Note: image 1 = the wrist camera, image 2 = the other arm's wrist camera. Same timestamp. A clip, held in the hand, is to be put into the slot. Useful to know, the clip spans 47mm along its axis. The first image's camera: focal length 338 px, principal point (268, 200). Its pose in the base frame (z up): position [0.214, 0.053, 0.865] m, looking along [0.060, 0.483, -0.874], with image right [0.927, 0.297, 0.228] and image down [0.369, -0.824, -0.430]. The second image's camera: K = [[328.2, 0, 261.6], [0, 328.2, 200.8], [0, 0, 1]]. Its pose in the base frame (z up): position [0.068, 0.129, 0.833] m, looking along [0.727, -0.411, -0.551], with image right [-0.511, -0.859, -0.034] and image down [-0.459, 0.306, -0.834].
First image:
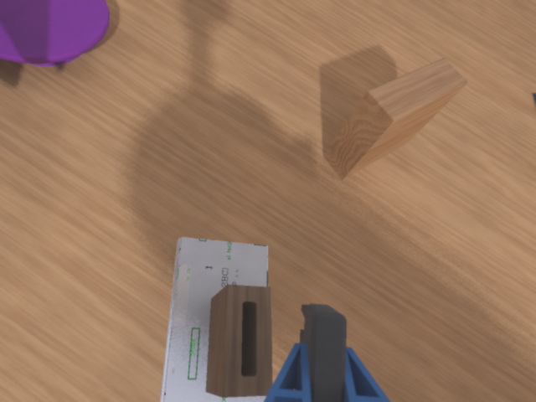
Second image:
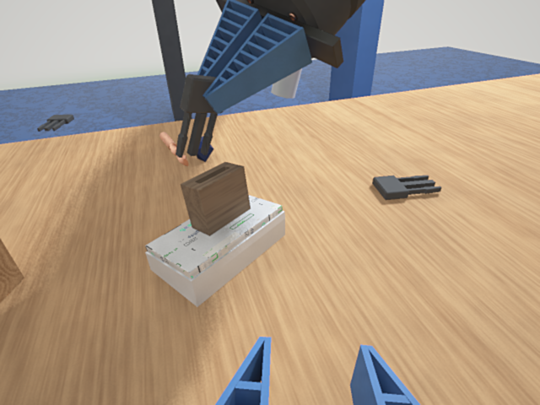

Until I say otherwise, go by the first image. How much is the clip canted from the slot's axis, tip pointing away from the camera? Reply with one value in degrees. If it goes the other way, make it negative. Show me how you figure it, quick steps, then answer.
Tip at (306, 336)
30 mm back along its center line: (317, 360)
If it were straight, that would be at (355, 327)
The difference has a component of 38.8 px closer to the camera
At about 3.32 px/mm, that's 38.8 / 3.32 = 11.7 mm
Its rear end leans asin(11.7 / 30) = 23° that way, so its tip points farther from the camera
Final answer: +23
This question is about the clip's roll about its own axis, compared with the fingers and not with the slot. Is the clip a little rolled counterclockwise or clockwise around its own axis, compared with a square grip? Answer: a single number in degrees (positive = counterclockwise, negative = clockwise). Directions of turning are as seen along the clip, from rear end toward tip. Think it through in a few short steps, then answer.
Across its tip, its midline runs from (299, 336) to (312, 337)
Square in the fingers, that would run from (299, 336) to (312, 337)
So it's rolled about 0°
Final answer: 0
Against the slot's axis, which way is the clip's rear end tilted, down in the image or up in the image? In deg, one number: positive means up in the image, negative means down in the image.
-11
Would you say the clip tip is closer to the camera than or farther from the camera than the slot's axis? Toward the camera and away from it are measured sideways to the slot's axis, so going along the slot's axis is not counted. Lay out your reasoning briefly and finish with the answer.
The first image: tip at (306, 336), slot at (249, 337)
The second image: tip at (191, 154), slot at (213, 174)
Let g be the gap along the axis, d the offset away from the first image's camera, and s the offset downward in the first image
s ≈ 3.6 mm
In the first image it looks 18.9 mm out along the axis: 0.3 g + 0.95 d - 0.04 s = 18.9
In the second image it looks 14.4 mm out along the axis: 0.92 g + 0.26 d + 0.29 s = 14.4
Solving: g = 9.7 mm, d = 17.0 mm
Final answer: Farther
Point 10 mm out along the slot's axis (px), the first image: (258, 335)
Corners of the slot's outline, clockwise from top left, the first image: (242, 301), (256, 301), (256, 376), (241, 376)
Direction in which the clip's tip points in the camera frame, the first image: [0.02, 0.19, 0.98]
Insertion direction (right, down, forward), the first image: [-0.34, 0.42, 0.84]
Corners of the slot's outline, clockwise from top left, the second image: (194, 181), (224, 166), (230, 167), (200, 183)
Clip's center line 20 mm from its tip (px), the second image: (198, 124)
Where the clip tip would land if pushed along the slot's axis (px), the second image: (195, 169)
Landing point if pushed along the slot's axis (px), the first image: (294, 338)
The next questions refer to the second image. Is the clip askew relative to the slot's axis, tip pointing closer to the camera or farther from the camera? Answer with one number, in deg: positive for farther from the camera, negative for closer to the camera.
+9
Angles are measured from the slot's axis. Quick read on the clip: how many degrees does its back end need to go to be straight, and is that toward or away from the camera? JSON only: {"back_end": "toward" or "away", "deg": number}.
{"back_end": "away", "deg": 9}
